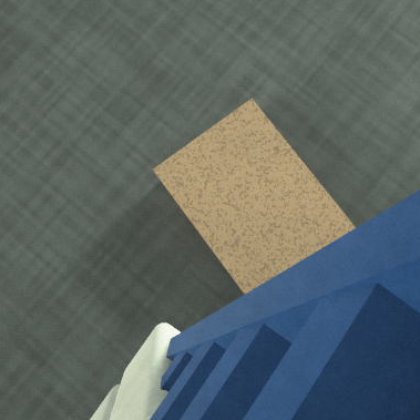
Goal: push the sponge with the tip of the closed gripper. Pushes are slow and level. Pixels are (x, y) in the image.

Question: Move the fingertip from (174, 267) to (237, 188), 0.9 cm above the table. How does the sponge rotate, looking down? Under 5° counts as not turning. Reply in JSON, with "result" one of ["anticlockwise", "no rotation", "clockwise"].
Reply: {"result": "clockwise"}
